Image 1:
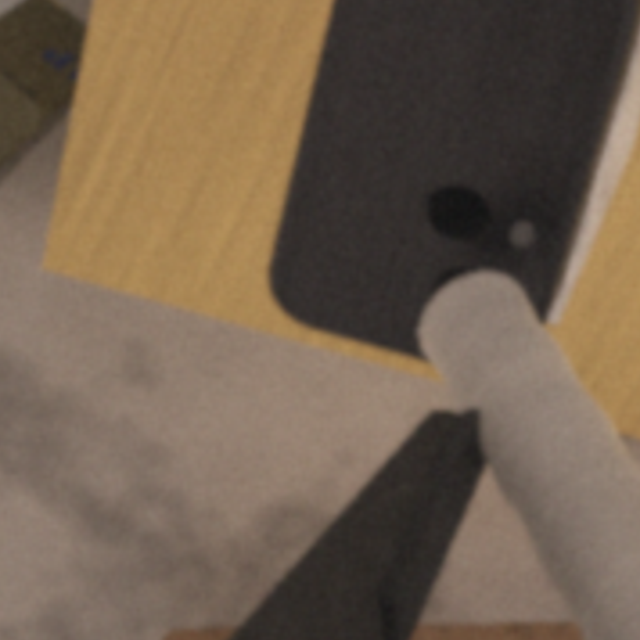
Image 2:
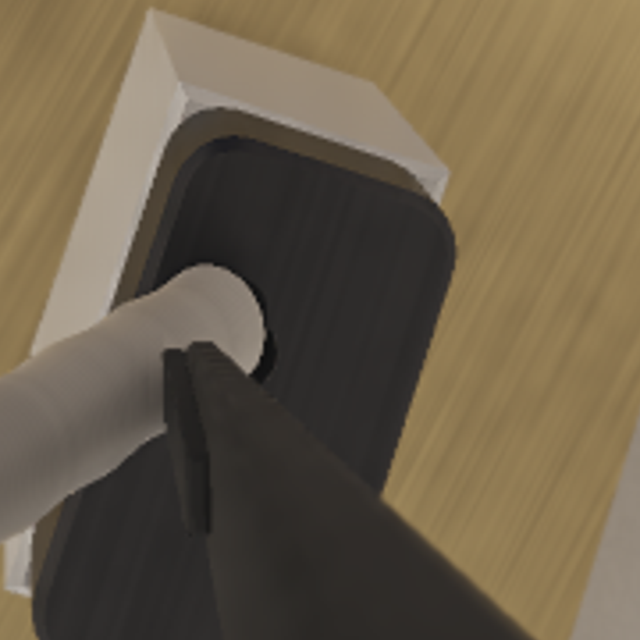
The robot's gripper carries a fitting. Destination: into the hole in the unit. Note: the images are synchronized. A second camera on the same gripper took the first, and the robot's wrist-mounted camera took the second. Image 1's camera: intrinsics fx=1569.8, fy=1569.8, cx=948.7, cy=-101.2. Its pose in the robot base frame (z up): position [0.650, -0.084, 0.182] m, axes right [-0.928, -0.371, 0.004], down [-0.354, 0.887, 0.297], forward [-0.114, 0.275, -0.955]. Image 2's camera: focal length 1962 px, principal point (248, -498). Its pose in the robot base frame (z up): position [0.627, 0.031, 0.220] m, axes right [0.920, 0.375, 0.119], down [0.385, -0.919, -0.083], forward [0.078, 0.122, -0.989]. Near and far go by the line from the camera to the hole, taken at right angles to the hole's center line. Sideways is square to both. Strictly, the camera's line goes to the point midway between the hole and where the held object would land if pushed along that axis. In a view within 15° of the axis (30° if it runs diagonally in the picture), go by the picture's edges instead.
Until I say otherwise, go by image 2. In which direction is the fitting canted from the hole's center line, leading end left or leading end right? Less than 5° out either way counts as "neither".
Right
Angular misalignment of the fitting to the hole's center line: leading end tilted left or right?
Right
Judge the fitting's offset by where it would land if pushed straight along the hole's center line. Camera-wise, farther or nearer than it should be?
Nearer
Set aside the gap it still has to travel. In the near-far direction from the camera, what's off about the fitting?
It's too near the camera.
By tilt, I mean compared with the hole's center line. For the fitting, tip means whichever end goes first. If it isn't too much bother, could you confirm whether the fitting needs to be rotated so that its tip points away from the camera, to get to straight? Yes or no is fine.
No
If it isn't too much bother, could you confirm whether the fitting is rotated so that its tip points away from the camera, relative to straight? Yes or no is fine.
Yes
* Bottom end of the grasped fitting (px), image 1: (453, 286)
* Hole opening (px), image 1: (457, 214)
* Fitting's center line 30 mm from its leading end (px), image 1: (581, 498)
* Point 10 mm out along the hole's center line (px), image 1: (418, 278)
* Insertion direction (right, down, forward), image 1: [0.00, -0.30, 0.95]
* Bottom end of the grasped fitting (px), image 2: (246, 304)
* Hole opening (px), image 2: (243, 354)
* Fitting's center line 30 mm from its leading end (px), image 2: (36, 434)
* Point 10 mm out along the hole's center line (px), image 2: (259, 402)
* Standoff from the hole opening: 3 mm
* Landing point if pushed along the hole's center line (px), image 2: (241, 290)
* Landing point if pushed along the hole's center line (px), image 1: (464, 265)
